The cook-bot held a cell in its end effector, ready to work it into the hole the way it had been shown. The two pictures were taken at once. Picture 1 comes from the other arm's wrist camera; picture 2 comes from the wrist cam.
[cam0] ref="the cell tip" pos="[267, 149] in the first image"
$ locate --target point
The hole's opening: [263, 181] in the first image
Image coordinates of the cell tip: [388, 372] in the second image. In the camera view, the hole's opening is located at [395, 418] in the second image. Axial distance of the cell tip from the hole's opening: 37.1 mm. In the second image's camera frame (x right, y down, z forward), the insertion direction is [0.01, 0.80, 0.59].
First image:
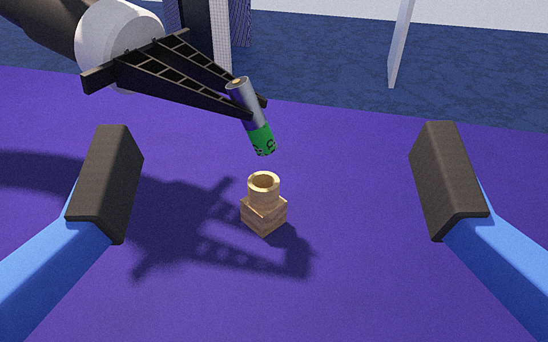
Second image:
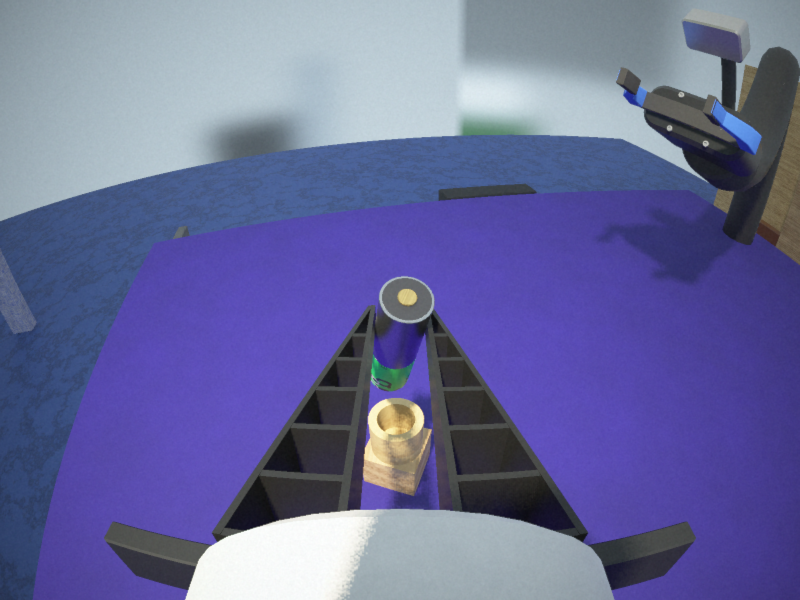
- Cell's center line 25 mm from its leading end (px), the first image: [257, 127]
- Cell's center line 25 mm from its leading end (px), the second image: [394, 351]
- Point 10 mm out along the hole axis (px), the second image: [395, 408]
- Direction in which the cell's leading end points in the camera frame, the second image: [-0.12, 0.55, 0.83]
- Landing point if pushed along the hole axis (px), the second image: [390, 416]
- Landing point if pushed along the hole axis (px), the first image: [266, 180]
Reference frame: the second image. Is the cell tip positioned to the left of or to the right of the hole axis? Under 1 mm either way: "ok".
Left
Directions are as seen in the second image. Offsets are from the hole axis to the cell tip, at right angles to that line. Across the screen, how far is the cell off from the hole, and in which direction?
2.8 mm to the left
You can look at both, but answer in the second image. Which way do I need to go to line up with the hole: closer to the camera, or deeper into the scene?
Closer to the camera.
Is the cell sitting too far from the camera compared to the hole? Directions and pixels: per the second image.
Yes
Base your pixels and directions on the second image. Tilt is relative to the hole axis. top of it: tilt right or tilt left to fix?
left
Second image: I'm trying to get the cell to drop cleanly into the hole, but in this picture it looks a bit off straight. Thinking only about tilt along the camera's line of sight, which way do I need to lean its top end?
Away from the camera
